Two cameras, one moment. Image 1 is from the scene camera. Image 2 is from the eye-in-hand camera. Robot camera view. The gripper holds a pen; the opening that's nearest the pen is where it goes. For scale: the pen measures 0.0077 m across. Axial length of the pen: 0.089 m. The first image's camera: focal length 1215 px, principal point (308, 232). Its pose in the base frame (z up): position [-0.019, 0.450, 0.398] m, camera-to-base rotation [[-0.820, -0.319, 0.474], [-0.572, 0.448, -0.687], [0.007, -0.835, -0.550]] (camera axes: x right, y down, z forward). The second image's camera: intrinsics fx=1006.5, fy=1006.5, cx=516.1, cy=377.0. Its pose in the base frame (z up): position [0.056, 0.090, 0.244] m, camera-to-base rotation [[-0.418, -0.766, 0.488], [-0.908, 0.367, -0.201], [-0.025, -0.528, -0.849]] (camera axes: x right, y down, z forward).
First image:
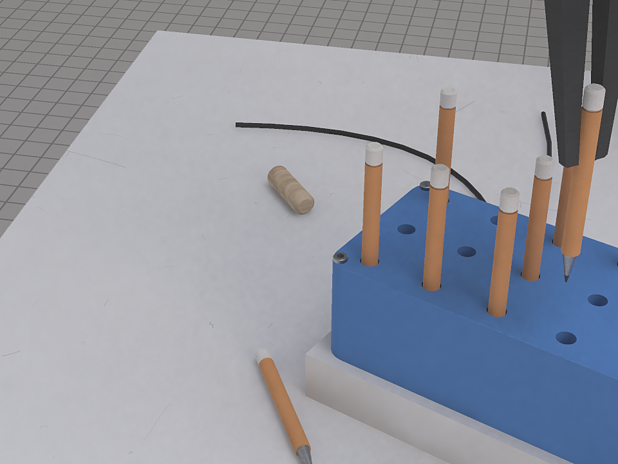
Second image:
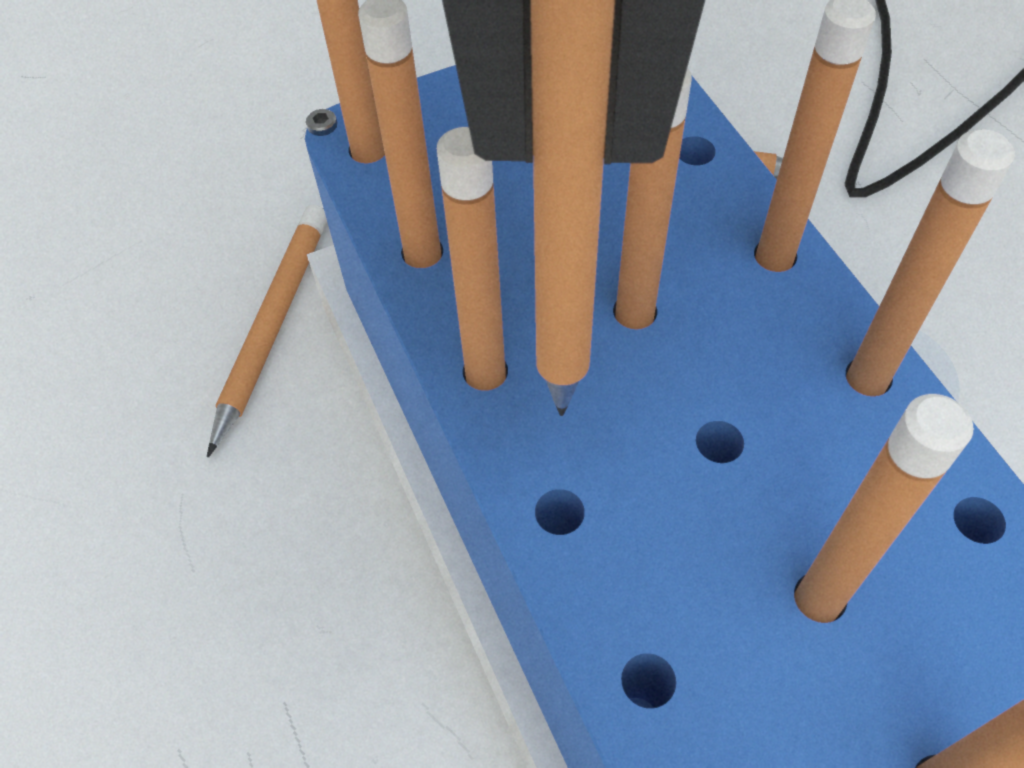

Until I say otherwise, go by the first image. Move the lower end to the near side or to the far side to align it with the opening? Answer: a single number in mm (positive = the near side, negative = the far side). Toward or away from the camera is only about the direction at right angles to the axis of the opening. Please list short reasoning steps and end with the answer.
The first image: lower end at (565, 281), opening at (566, 338)
The second image: lower end at (561, 413), opening at (559, 511)
Let g be the gap along the axis, d the offset away from the first image's camera, and s the offset to the right in the first image
s ≈ -3.5 mm
In the first image it looks 22.9 mm out along the axis: 0.8 g + 0.61 d = 22.9
In the second image it looks -0.1 mm across the axis (right is positive): 0.68 d + 0.73 s = -0.1
Solving: g = 25.9 mm, d = 3.6 mm
Answer: +3.6

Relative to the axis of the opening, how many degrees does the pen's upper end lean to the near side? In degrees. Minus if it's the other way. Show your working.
Lower end at (565, 281)
50 mm back along its center line: (581, 177)
If it were straight, that would be at (581, 177)
The difference has a component of 0.0 px to the far side
At about 1.28 px/mm, that's 0.0 / 1.28 = 0.0 mm
Its upper end leans asin(0.0 / 50) = 0° that way
Answer: 0

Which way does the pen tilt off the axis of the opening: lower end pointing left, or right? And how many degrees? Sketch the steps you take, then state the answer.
Lower end at (565, 281)
50 mm back along its center line: (581, 177)
If it were straight, that would be at (581, 177)
The difference has a component of 0.0 px right
At about 2.63 px/mm, that's 0.0 / 2.63 = 0.0 mm
Its upper end leans asin(0.0 / 50) = 0° that way
Answer: 0 deg
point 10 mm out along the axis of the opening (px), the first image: (569, 319)
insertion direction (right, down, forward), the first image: [-0.01, 0.84, 0.55]
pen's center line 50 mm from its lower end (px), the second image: (567, 198)
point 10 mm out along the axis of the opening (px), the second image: (560, 487)
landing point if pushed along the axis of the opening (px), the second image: (559, 485)
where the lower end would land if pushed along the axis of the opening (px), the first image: (558, 331)

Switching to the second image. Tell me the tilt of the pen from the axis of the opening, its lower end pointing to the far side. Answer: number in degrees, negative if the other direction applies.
0
